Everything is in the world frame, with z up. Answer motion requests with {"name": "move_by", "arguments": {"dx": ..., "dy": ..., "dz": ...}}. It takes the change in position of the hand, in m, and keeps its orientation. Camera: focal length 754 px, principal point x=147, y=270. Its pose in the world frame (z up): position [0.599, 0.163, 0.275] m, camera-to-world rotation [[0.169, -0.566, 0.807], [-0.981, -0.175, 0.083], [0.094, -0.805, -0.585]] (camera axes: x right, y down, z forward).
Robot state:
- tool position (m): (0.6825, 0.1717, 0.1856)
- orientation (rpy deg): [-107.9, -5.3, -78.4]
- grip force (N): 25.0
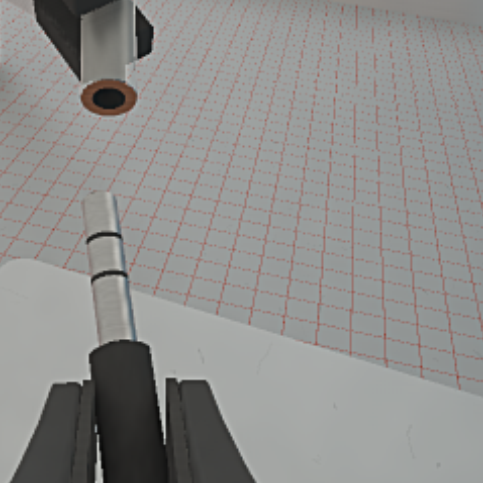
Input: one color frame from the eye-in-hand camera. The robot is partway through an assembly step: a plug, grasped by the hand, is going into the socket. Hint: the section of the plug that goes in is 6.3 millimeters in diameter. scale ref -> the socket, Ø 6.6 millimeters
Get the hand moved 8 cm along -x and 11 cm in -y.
{"name": "move_by", "arguments": {"dx": -0.0800, "dy": -0.1100, "dz": 0.0000}}
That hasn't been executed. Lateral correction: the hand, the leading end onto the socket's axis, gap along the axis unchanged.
{"name": "move_by", "arguments": {"dx": 0.0008, "dy": -0.0019, "dz": -0.0006}}
